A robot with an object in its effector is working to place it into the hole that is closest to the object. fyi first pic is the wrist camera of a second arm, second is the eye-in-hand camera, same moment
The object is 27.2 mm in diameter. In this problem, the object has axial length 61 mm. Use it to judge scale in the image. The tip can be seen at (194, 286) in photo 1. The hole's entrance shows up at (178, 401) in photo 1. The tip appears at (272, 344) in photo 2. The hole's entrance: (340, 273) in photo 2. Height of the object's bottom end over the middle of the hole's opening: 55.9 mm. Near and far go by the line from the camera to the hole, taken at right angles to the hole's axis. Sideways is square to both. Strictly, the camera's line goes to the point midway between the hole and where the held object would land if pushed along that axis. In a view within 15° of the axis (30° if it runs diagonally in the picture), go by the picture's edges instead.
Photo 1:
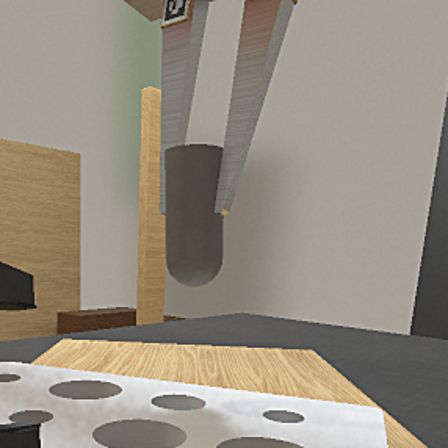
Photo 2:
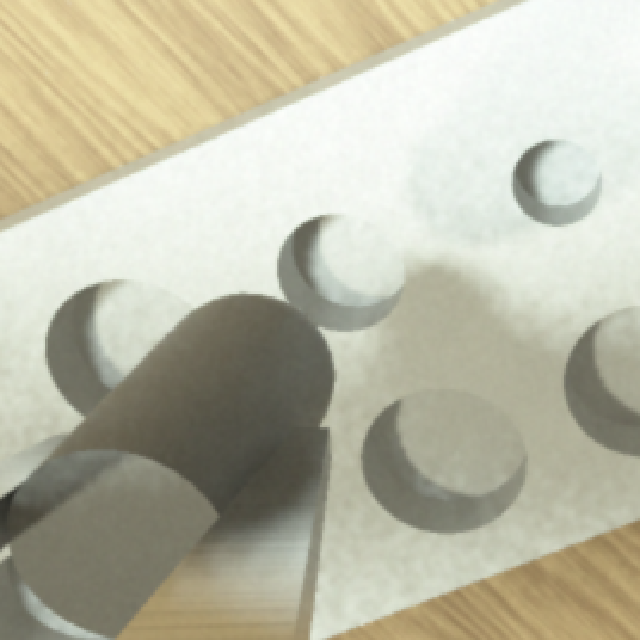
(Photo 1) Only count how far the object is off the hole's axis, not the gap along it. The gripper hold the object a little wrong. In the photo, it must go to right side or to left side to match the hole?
Left side
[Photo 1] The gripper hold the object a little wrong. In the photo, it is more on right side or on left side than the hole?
Right side
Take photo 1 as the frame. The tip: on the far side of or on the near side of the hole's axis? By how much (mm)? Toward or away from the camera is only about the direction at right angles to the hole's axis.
7 mm to the far side
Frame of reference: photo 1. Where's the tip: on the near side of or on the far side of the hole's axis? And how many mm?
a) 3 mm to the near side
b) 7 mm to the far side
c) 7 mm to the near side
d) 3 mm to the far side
b
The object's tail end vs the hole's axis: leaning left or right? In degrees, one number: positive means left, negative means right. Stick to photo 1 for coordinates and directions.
2.8
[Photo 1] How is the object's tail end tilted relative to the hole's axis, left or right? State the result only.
left
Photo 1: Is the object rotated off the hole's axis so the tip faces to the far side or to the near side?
near side
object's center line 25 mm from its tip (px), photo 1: (194, 232)
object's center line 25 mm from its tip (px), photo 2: (222, 411)
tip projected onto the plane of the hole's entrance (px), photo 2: (335, 237)
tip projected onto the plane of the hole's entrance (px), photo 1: (188, 398)
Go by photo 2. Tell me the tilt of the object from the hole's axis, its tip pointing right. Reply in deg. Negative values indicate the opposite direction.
3.1
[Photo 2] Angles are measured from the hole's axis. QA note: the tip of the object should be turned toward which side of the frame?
Left
